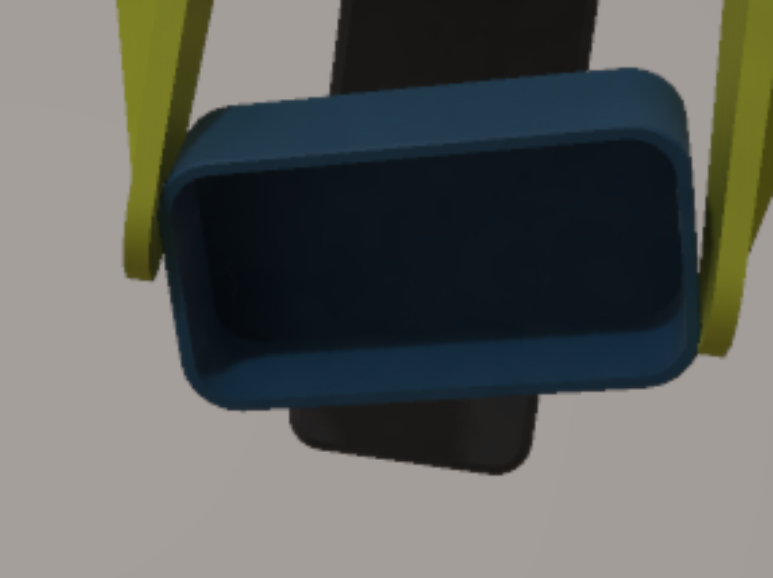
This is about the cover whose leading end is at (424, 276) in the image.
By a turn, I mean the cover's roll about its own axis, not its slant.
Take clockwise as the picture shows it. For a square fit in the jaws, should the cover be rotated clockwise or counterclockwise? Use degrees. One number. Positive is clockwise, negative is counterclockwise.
13
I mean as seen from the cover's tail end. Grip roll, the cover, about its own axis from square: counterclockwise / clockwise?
Clockwise
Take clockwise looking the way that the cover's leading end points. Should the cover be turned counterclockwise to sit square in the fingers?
Yes
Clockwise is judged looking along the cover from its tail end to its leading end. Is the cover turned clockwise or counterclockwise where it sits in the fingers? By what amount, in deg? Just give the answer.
13° clockwise
